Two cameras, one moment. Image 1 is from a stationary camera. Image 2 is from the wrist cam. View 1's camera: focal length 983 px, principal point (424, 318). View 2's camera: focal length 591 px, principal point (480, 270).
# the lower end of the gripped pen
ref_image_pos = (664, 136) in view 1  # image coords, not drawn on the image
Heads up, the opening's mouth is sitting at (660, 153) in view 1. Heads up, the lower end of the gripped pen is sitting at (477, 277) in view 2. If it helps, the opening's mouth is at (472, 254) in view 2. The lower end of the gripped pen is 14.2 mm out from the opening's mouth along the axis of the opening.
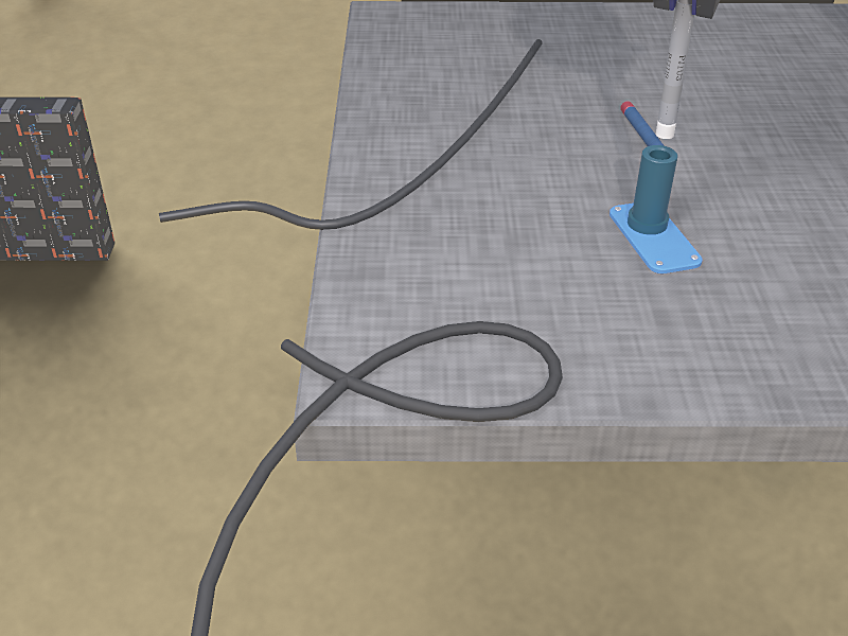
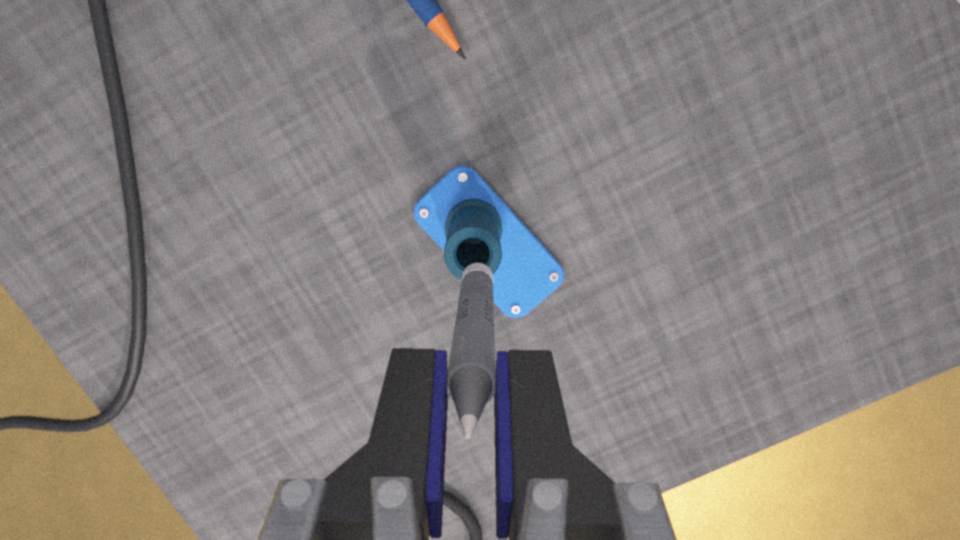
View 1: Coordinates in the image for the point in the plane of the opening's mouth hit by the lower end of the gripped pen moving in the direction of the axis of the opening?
(660, 157)
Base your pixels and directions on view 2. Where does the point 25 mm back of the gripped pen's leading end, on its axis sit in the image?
(476, 300)
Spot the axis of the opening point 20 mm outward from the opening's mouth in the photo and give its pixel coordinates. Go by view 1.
(665, 123)
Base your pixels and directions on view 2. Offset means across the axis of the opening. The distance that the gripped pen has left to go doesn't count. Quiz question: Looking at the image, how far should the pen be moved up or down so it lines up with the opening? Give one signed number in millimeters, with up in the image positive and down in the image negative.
+4.2 mm
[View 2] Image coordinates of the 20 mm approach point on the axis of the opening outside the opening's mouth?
(472, 269)
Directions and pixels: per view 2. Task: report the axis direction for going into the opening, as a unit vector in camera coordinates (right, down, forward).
[-0.01, -0.27, 0.96]
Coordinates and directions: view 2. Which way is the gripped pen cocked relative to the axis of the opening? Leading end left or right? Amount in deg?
1° right
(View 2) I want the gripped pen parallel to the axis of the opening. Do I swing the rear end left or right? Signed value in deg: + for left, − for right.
-1
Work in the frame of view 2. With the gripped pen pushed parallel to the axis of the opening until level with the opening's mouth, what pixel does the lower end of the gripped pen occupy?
(477, 266)
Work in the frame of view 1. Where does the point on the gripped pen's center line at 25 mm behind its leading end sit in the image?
(671, 96)
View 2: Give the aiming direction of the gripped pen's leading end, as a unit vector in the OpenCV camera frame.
[0.01, -0.27, 0.96]
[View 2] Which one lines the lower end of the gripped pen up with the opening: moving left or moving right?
Left
